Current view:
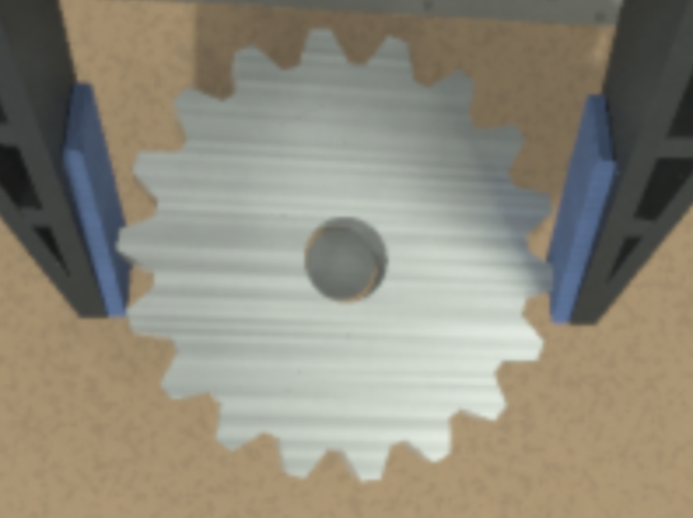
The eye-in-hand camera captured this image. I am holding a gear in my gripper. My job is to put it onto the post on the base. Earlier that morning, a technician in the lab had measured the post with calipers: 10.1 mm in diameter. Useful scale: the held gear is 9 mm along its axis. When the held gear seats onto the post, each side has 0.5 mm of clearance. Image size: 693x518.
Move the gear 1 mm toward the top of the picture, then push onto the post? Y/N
No. Tilt the gear's rear end 8° left and 4° toward the bottom of the picture, pivoting on its bottom. Then make that move, and guide it straight on.
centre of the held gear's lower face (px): (336, 267)
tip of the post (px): (340, 264)
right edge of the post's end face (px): (374, 264)
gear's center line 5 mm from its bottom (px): (341, 263)
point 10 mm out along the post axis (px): (340, 261)
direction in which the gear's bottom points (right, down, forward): [-0.19, -0.10, 0.98]
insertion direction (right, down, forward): [-0.05, -0.17, 0.98]

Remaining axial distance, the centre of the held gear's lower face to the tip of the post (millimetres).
Can't tell exactly when looking along the axis: roughly 0 to 14 mm. A side view would help.
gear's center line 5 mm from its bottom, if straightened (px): (336, 266)
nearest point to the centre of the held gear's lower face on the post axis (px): (340, 262)
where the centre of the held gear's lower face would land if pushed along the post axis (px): (336, 269)
